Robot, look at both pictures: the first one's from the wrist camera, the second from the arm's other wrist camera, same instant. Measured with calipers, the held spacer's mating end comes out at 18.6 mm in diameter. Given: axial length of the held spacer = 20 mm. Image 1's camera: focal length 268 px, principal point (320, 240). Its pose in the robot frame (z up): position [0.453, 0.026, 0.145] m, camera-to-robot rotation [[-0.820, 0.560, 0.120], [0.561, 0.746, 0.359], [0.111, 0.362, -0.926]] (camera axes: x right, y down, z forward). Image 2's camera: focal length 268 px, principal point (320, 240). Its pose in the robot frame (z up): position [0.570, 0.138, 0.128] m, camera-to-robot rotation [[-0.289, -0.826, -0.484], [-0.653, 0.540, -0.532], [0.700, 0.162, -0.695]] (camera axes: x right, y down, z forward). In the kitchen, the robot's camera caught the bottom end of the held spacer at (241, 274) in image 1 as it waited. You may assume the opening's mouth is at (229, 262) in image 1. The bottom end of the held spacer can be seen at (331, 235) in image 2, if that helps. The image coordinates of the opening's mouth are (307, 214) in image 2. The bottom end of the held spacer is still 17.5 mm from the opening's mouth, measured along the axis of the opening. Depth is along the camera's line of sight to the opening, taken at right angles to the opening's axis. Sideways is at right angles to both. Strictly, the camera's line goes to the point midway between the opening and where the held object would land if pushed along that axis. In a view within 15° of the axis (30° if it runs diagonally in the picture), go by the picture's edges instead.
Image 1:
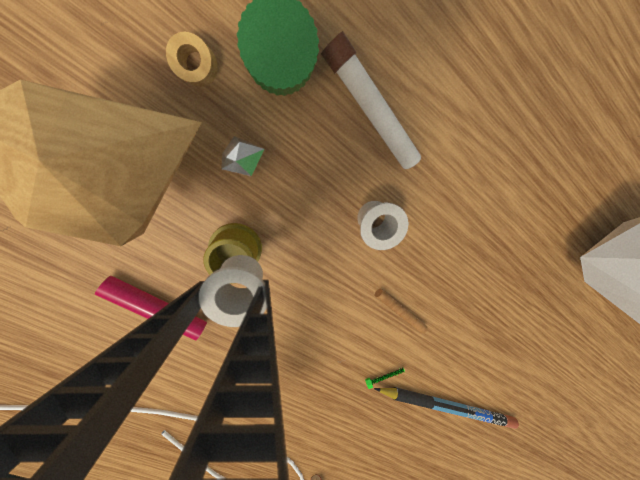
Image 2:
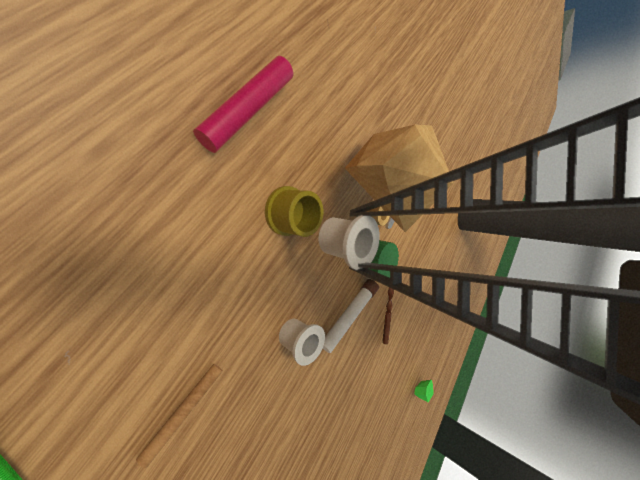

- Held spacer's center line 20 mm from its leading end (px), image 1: (234, 299)
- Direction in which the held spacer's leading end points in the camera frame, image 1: [-0.13, -0.35, 0.93]
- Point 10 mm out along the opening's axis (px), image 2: (320, 216)
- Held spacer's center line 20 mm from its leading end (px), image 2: (363, 243)
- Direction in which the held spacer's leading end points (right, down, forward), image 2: [-0.71, -0.18, 0.69]
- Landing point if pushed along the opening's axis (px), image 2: (308, 231)
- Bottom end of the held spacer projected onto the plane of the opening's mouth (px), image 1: (247, 257)
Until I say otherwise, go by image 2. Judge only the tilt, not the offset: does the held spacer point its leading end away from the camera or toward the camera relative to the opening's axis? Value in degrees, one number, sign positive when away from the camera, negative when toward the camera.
-0.7
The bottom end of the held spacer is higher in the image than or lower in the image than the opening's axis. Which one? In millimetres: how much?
Lower, 9.0 mm
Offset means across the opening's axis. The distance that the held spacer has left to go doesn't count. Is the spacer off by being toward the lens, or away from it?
Away from the lens, 2.7 mm.
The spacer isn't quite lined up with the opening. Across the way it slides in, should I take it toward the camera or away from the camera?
toward
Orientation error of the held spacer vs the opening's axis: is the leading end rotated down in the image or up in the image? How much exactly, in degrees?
Up, 1.0°
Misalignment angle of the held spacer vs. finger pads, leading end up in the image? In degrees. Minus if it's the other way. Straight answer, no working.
8.7
